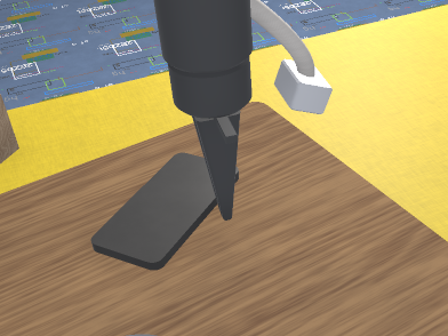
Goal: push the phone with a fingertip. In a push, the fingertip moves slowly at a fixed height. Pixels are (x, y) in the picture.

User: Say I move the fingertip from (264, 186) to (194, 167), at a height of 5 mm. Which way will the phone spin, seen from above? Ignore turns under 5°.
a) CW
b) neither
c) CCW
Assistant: c
